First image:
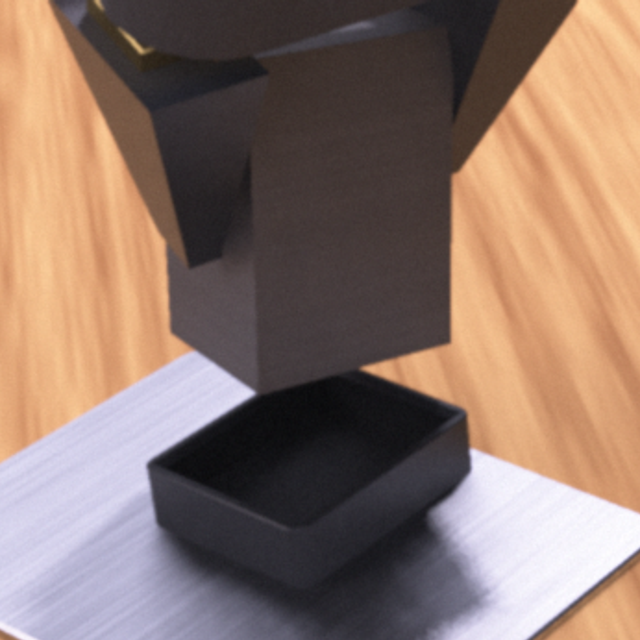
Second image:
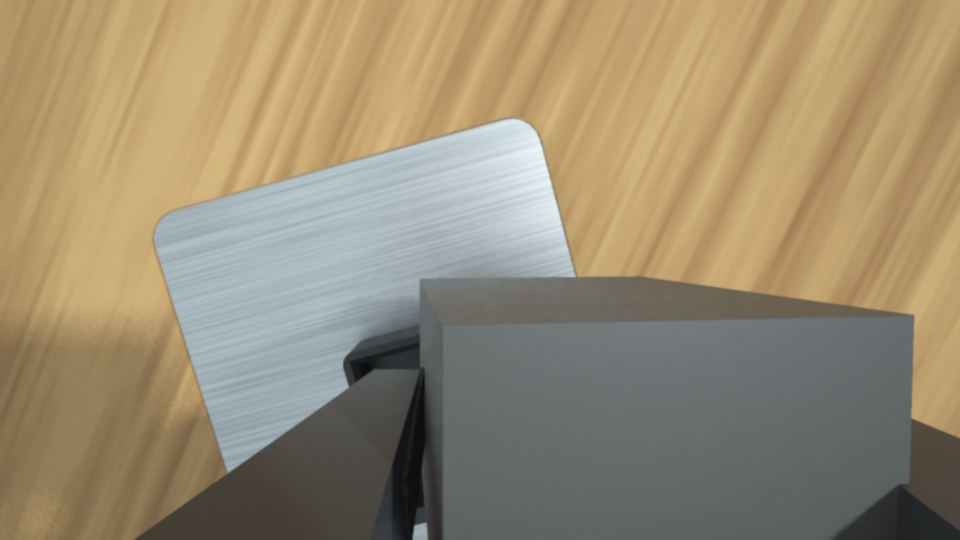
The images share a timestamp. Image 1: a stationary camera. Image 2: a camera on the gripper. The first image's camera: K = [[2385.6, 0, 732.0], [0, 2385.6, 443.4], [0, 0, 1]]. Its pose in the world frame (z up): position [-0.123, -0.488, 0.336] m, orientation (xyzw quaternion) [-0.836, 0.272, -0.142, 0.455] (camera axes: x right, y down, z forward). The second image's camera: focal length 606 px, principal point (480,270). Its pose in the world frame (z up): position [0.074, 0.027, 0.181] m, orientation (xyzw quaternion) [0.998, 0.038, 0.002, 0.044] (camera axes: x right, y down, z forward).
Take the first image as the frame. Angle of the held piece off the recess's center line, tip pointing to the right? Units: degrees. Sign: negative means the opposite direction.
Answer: -5

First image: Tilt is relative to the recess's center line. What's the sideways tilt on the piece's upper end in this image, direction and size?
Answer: Right, 5°

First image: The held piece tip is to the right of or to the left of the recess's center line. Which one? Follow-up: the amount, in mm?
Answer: 3.5 mm right

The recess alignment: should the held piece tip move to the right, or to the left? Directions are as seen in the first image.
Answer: left

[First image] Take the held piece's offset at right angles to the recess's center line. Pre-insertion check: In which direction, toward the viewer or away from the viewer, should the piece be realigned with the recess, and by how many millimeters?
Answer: Toward the viewer, 22.1 mm

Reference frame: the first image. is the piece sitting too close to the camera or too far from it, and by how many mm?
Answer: too far from the camera, 22.1 mm

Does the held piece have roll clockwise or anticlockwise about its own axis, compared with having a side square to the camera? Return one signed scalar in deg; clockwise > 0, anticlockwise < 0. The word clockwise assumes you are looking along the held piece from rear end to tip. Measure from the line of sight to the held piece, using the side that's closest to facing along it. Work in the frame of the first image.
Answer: -31

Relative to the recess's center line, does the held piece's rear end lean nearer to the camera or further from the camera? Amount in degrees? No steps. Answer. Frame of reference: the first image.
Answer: 6° further

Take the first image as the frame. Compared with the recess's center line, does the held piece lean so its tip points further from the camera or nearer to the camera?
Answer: nearer

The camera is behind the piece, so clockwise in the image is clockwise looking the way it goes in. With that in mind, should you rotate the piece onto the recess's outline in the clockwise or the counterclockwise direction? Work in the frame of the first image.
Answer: Rotate it in the counterclockwise direction.

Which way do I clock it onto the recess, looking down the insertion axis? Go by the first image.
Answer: Counterclockwise
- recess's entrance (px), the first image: (309,437)
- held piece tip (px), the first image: (311,338)
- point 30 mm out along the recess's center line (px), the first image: (295,331)
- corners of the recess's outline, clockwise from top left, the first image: (162,462), (320,363), (451,413), (296,519)
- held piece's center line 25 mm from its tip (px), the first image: (308,245)
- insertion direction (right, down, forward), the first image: [0.01, 0.84, 0.55]
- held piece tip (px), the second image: (531,364)
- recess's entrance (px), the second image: (477,415)
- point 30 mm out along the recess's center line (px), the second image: (476,459)
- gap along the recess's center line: 15.0 mm
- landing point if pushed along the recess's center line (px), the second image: (527,351)
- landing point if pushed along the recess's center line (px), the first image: (317,389)

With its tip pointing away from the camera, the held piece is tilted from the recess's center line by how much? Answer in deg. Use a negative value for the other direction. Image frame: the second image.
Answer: 1

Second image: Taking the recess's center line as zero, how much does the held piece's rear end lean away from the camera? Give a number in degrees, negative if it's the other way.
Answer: -1
